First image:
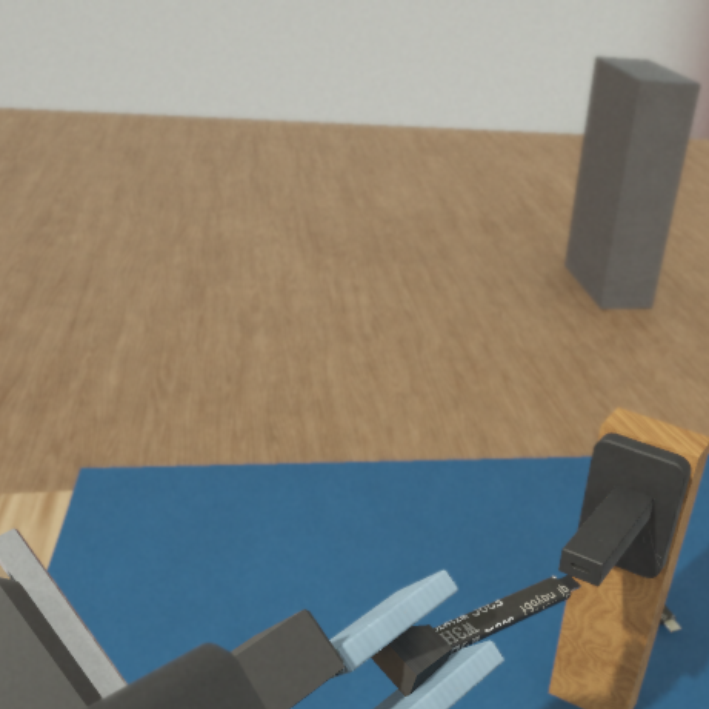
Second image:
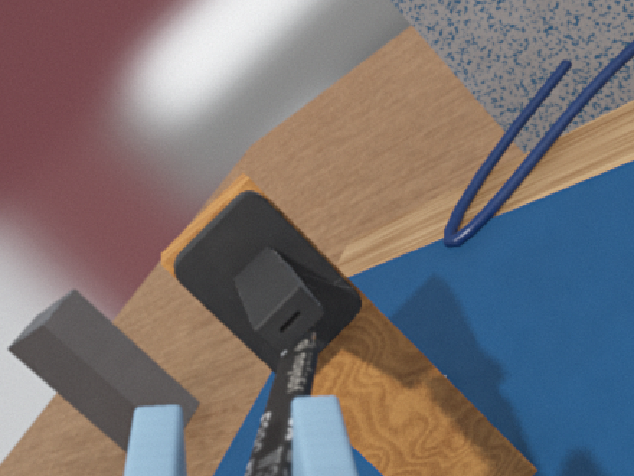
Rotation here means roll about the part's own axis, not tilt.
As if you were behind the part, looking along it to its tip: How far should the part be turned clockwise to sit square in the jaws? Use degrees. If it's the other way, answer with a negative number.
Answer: 32
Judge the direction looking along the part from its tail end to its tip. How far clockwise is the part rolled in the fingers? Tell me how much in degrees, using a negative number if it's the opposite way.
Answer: -32
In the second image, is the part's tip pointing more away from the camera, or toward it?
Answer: away
